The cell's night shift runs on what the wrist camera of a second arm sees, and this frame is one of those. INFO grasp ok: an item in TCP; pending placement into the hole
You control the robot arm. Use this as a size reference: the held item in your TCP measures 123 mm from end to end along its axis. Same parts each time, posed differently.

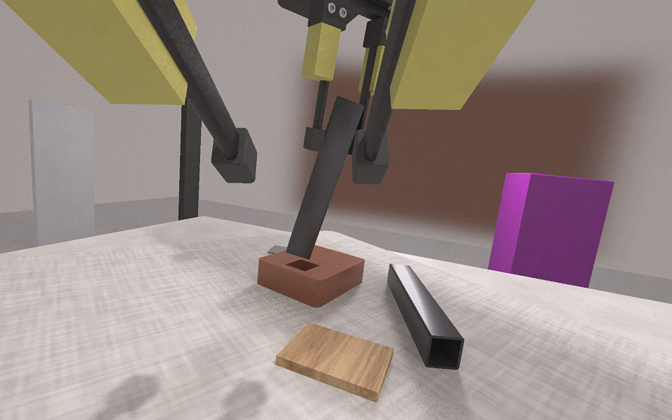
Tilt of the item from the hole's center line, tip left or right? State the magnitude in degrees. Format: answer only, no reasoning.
left, 12°
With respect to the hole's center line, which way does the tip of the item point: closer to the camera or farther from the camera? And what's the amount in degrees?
farther, 10°
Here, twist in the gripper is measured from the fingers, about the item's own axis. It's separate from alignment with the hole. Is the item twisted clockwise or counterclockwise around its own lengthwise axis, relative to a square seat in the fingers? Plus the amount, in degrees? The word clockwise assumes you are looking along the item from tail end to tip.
clockwise, 31°

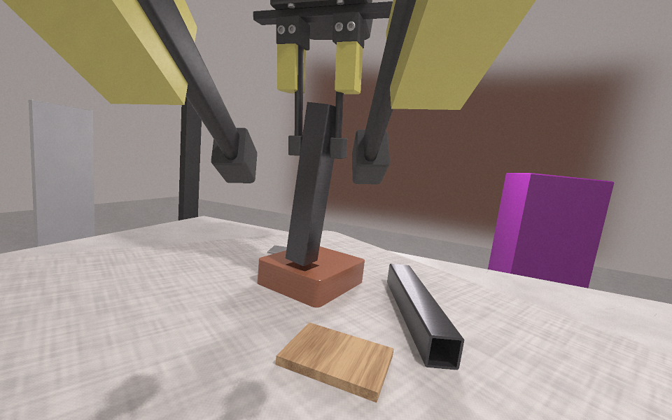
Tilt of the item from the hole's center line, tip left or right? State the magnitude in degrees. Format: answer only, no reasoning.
left, 3°
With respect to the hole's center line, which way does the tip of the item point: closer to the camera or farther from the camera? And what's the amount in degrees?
farther, 4°
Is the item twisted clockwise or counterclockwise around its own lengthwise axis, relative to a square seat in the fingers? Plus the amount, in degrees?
clockwise, 14°

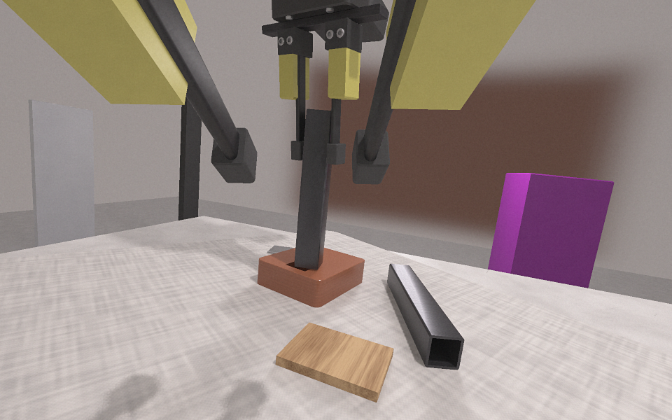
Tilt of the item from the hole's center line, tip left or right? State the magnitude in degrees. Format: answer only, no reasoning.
right, 1°
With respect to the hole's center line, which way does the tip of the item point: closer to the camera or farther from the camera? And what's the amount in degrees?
farther, 1°
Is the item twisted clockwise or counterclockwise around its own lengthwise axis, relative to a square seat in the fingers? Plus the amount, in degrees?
counterclockwise, 23°

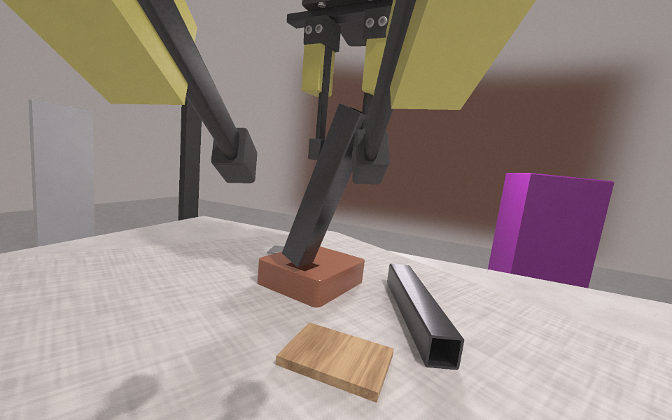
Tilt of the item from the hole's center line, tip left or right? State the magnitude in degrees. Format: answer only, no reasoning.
left, 15°
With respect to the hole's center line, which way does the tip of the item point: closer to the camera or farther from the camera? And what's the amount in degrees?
farther, 14°
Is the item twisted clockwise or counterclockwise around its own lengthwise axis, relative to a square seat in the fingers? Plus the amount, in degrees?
clockwise, 8°

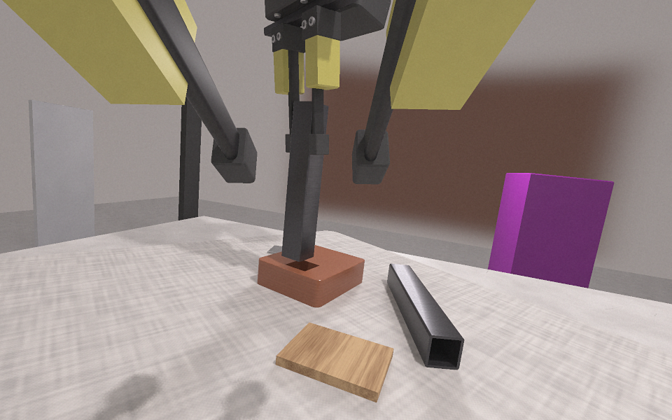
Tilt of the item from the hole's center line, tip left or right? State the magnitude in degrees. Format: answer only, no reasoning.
0°
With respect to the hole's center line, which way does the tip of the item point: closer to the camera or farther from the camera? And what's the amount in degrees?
farther, 1°
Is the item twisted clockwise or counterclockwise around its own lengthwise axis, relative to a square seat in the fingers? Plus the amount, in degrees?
counterclockwise, 17°

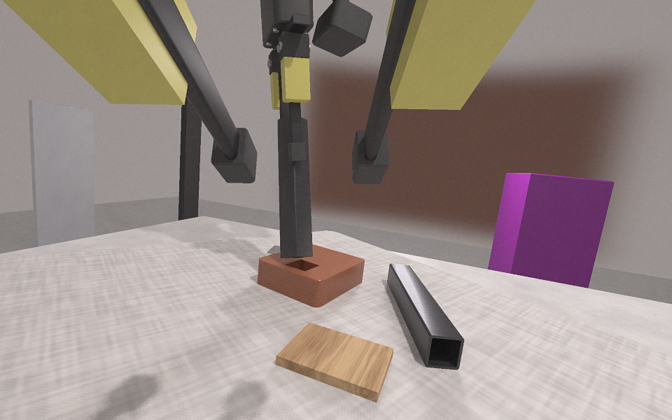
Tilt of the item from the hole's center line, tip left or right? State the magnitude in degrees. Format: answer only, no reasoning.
right, 7°
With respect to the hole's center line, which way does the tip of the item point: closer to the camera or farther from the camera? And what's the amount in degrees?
closer, 20°
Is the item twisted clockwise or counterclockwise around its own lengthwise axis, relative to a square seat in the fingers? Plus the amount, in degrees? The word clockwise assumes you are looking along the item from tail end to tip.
counterclockwise, 31°

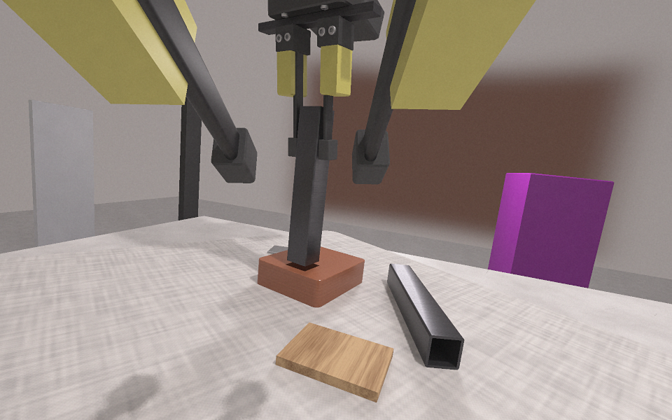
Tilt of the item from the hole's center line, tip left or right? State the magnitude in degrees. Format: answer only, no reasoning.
0°
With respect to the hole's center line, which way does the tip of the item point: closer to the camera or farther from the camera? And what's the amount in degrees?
0°
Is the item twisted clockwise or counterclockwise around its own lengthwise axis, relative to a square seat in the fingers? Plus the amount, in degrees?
0°

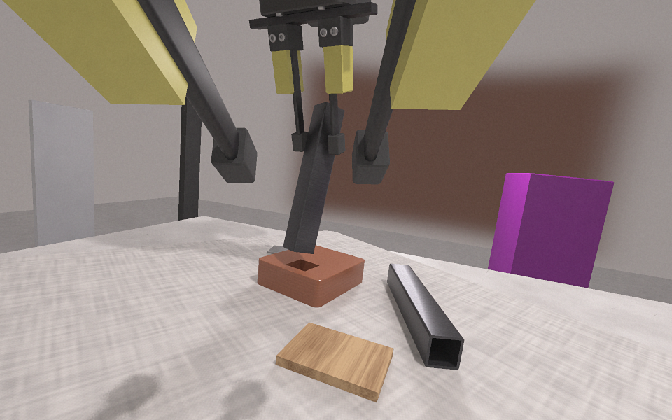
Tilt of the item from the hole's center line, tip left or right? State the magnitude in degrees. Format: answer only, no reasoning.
left, 7°
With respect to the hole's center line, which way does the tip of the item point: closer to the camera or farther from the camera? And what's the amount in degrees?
closer, 10°
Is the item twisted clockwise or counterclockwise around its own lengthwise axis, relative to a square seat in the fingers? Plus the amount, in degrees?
clockwise, 29°
